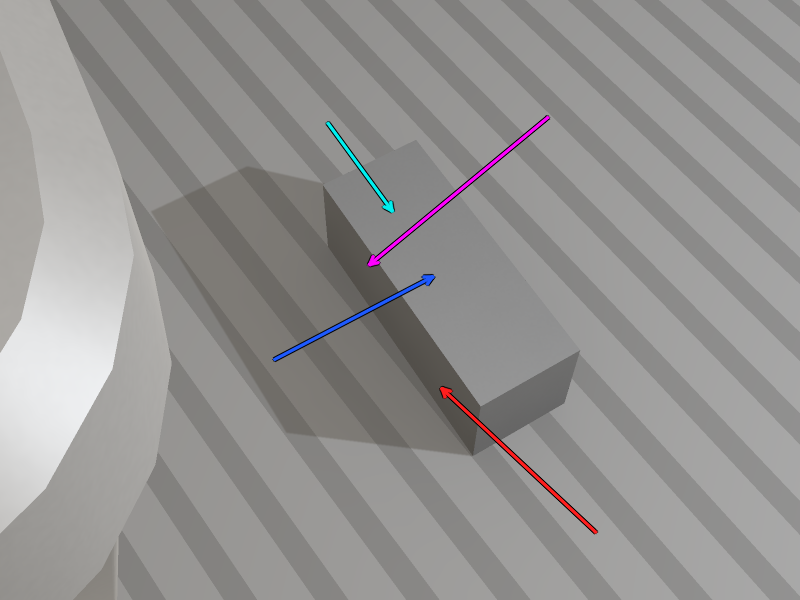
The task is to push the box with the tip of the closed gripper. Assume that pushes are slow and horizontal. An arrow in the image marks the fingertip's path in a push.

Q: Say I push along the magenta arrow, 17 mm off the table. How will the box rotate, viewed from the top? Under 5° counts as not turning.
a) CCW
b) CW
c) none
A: a
